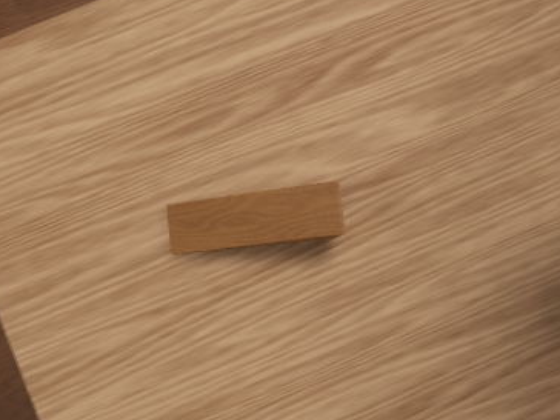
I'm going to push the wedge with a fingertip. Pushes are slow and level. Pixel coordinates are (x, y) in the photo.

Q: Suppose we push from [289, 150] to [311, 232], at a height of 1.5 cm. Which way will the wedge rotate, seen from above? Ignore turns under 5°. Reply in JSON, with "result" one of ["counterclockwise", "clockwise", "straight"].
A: {"result": "clockwise"}
